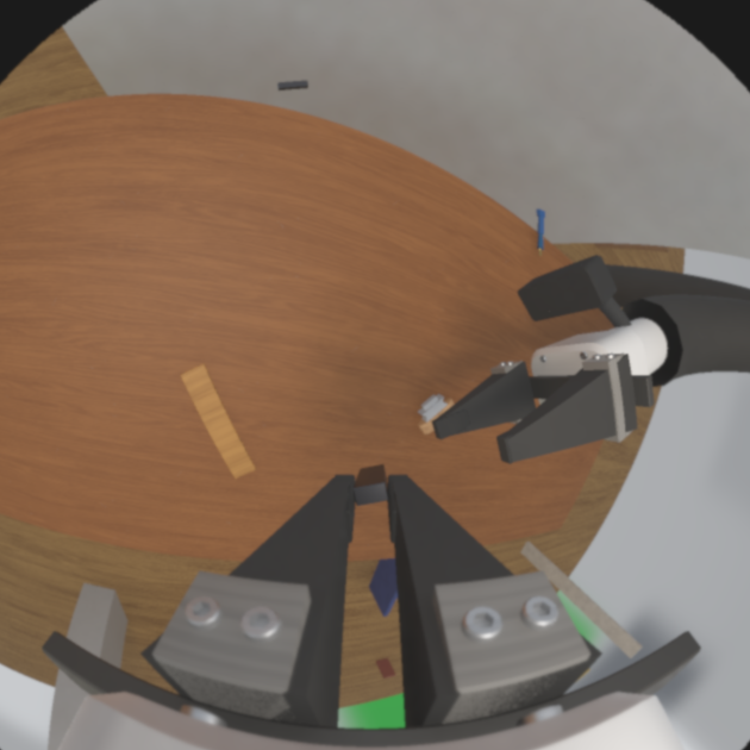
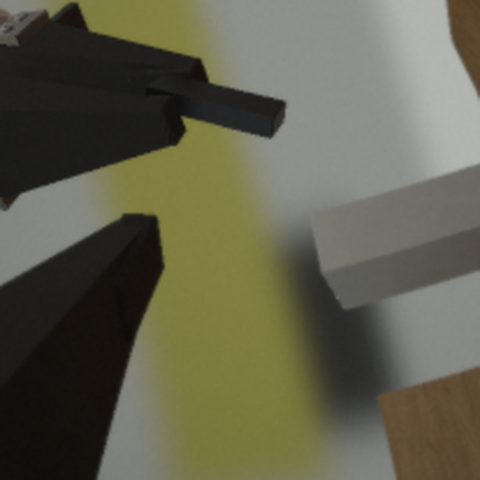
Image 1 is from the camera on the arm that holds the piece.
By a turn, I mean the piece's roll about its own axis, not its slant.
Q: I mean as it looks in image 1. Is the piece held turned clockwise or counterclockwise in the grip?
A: Counterclockwise
